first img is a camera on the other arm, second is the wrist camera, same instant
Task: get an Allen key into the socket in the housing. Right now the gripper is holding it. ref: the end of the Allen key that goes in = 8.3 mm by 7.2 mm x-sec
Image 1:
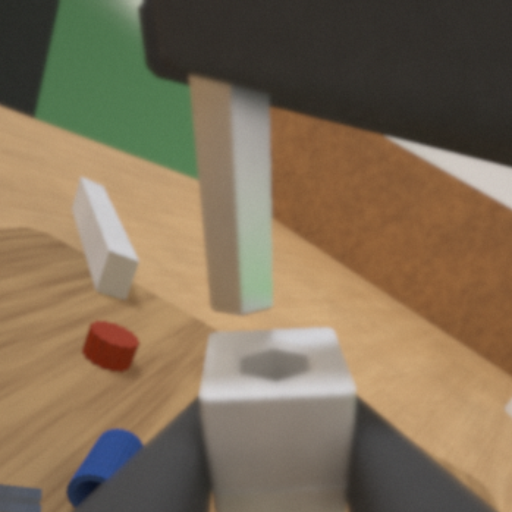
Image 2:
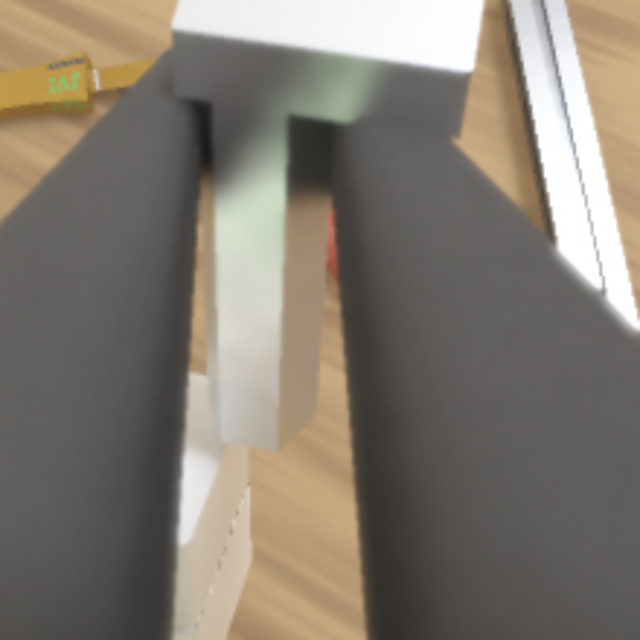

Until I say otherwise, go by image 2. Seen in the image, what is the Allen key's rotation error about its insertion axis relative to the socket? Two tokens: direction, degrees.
anticlockwise 2
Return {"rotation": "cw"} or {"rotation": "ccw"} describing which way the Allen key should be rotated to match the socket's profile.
{"rotation": "cw"}
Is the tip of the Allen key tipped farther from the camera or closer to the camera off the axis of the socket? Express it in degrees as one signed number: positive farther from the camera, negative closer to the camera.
+1
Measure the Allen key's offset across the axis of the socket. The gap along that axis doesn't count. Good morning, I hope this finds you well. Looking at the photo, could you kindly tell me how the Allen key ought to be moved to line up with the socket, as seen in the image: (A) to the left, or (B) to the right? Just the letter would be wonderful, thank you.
A
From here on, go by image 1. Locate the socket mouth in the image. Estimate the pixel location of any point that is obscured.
(274, 359)
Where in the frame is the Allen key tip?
(241, 305)
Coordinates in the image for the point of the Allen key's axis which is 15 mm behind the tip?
(233, 161)
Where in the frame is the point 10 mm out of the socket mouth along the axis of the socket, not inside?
(272, 261)
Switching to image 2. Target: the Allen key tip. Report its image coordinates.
(261, 411)
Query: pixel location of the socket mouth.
(120, 436)
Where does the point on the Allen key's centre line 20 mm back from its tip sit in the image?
(264, 206)
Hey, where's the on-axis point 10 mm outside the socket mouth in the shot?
(106, 345)
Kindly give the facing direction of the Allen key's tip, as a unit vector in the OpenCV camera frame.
[-0.03, 0.80, 0.59]
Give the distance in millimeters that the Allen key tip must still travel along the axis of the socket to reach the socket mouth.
2 mm
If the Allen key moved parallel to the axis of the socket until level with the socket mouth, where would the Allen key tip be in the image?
(261, 430)
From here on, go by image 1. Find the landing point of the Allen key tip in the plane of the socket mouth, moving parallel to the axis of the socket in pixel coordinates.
(242, 324)
